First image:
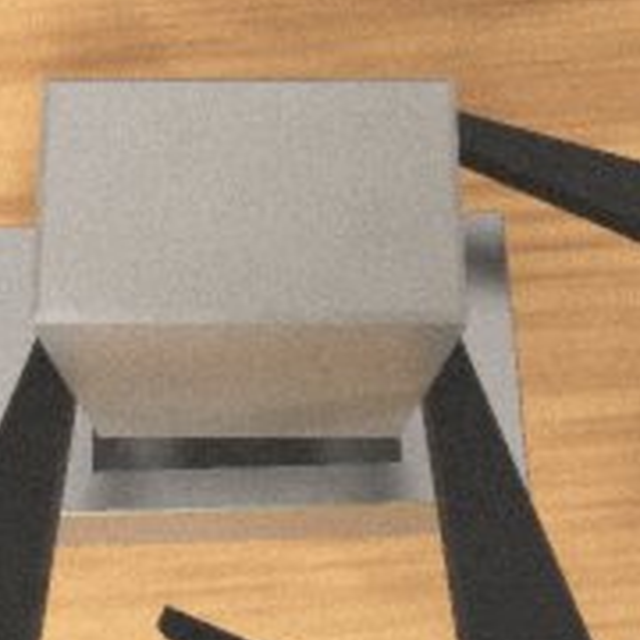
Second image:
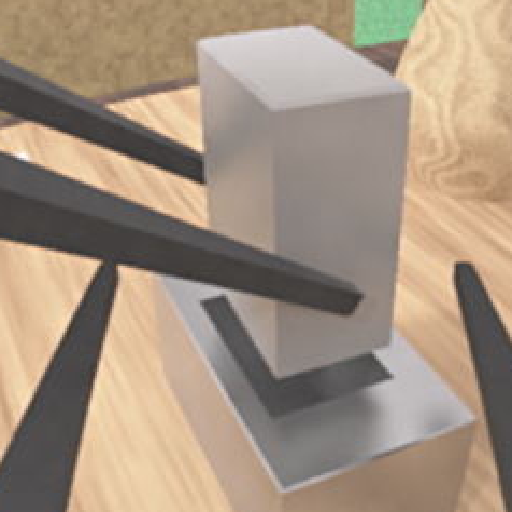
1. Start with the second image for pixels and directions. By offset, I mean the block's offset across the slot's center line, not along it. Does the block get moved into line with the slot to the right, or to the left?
left
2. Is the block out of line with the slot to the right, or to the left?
right
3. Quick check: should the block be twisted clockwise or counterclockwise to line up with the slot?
counterclockwise
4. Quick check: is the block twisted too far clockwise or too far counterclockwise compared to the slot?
clockwise
